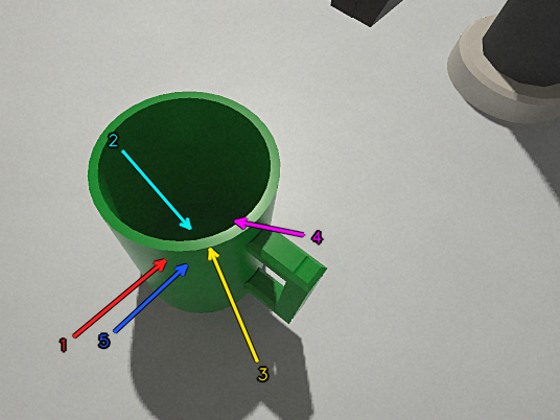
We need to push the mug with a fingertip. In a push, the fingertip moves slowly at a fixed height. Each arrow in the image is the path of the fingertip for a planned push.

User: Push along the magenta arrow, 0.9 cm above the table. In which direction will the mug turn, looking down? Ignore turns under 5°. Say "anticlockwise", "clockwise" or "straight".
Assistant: anticlockwise
